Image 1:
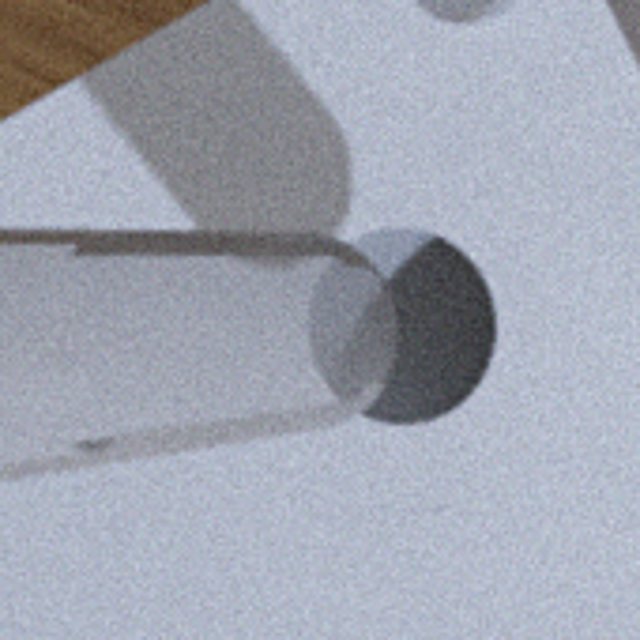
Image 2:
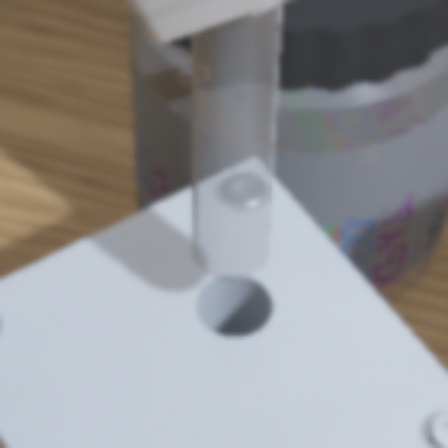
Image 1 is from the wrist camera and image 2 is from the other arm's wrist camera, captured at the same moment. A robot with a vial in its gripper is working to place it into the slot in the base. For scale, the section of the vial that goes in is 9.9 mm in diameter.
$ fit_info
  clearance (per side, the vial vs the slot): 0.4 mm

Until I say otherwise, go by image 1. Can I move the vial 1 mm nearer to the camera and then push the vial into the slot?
Yes. It's already straight, so go ahead.
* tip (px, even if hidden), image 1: (310, 330)
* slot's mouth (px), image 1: (400, 326)
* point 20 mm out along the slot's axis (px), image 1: (260, 337)
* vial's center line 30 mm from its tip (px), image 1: (42, 350)
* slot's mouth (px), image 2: (234, 305)
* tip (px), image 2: (230, 254)
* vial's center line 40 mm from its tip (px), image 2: (235, 35)
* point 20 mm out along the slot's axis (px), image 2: (237, 212)
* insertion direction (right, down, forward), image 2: [0.02, 0.64, 0.77]
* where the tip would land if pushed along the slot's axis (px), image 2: (229, 305)
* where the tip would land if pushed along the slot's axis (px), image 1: (388, 324)
